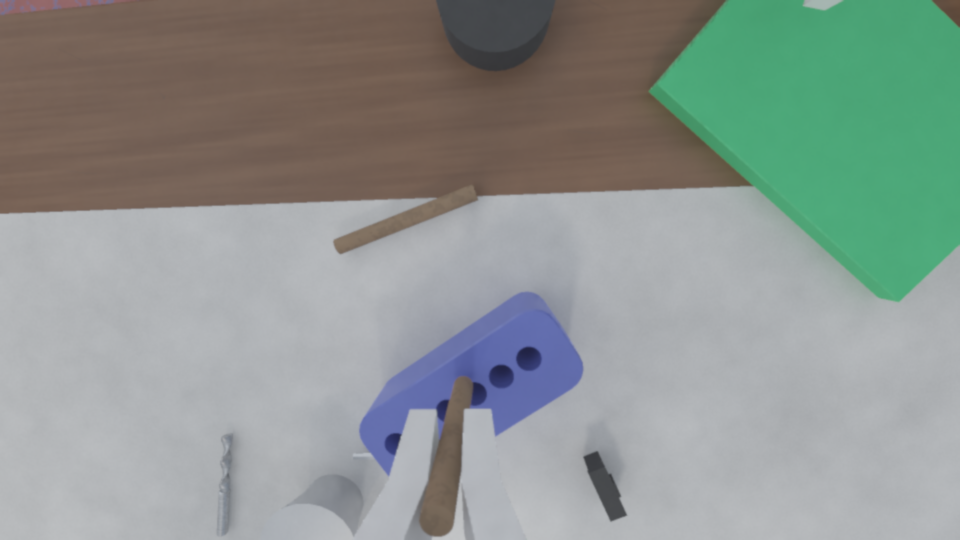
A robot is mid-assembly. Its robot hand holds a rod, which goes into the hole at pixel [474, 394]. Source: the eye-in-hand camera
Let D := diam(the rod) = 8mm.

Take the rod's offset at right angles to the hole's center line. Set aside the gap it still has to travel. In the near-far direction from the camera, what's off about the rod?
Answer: It's too near the camera.

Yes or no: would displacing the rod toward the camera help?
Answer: No

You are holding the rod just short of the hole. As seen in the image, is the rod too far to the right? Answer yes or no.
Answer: No

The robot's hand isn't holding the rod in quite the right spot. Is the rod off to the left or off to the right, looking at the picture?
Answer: It's off to the left.
